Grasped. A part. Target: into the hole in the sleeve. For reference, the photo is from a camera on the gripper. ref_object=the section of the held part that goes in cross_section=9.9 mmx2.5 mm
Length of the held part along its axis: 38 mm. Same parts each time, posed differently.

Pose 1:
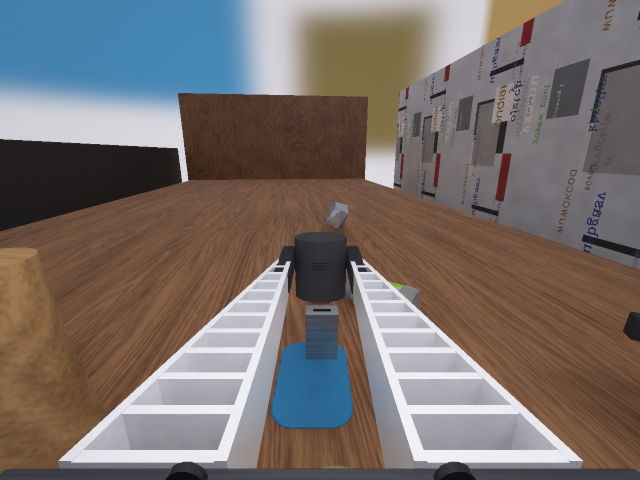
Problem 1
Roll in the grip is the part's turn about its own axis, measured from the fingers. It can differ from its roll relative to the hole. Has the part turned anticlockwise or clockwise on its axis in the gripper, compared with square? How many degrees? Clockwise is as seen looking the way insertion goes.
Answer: 0°
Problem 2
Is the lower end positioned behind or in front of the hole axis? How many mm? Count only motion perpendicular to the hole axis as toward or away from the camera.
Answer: in front, 4.7 mm
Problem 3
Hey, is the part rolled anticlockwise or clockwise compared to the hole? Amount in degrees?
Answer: 0°
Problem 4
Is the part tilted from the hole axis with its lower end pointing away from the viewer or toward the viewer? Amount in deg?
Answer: 0°
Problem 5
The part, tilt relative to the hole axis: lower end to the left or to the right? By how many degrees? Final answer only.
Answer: 0°
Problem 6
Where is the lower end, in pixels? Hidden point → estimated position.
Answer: [320, 303]

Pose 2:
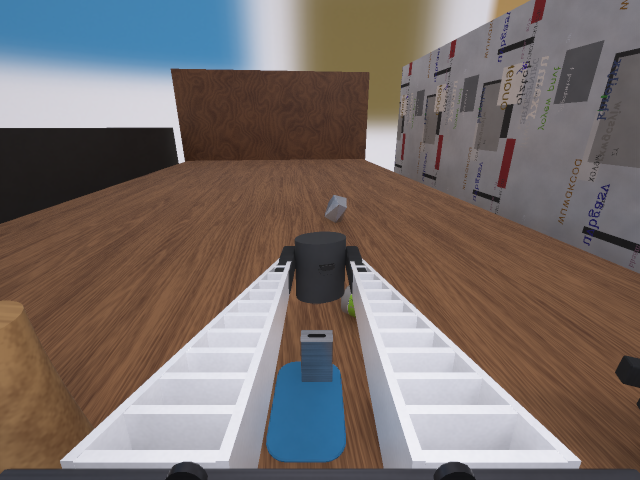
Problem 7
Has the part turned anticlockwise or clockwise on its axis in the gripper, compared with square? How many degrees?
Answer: anticlockwise, 18°
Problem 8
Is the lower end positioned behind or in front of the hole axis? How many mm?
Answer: behind, 1.9 mm
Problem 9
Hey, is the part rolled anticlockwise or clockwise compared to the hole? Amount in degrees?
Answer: anticlockwise, 18°
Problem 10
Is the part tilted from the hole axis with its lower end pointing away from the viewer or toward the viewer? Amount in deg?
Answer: toward, 1°
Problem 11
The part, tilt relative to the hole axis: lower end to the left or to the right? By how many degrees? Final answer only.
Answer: 0°
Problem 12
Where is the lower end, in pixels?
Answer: [320, 302]

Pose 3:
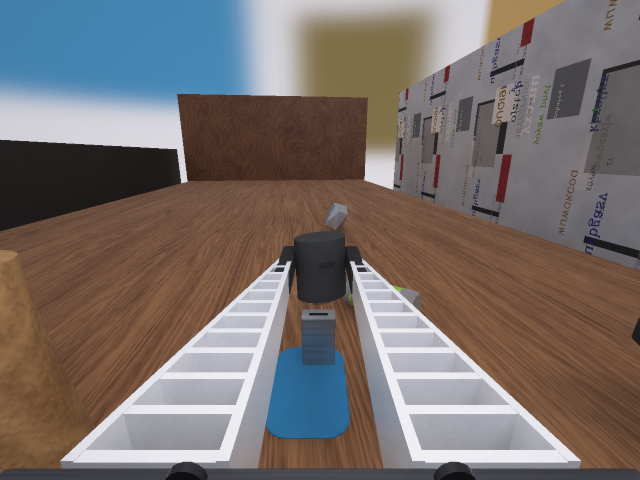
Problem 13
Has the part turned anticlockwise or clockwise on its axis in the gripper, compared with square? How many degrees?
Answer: anticlockwise, 19°
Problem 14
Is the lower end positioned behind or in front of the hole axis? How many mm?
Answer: behind, 0.6 mm
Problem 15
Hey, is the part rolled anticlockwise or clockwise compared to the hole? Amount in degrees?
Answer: anticlockwise, 19°
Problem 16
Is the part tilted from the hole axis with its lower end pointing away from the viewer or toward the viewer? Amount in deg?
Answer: 0°
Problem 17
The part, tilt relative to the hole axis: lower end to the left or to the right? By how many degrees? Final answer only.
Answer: right, 2°
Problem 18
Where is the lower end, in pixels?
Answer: [322, 303]

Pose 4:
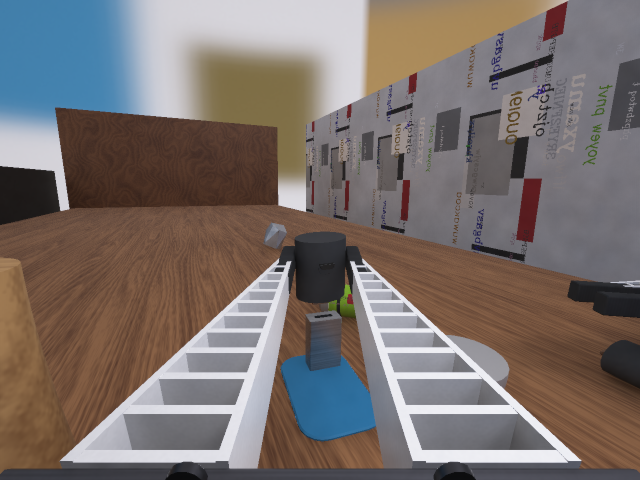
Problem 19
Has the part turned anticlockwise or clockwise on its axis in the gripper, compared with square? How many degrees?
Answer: anticlockwise, 17°
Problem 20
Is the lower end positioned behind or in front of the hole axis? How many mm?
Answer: in front, 0.5 mm
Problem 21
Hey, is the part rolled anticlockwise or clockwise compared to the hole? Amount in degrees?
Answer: clockwise, 1°
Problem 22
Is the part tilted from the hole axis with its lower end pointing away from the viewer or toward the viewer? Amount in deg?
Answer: away, 7°
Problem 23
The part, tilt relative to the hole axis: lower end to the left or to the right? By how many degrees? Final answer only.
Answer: right, 1°
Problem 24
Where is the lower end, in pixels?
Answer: [320, 303]

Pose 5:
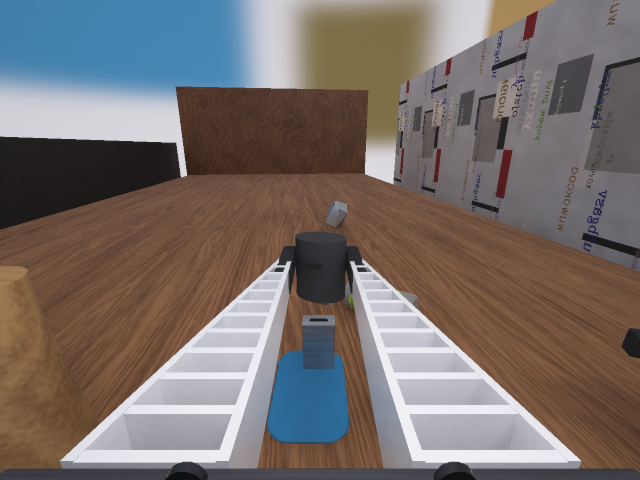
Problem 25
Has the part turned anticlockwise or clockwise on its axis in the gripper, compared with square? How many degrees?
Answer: clockwise, 18°
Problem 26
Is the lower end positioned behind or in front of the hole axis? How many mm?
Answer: in front, 1.3 mm
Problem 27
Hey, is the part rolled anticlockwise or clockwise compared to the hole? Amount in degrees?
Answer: clockwise, 18°
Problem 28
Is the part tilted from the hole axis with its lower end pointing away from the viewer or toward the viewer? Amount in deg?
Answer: 0°
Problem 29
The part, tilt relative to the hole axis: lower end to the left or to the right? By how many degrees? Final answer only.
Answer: 0°
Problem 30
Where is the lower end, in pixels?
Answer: [320, 303]
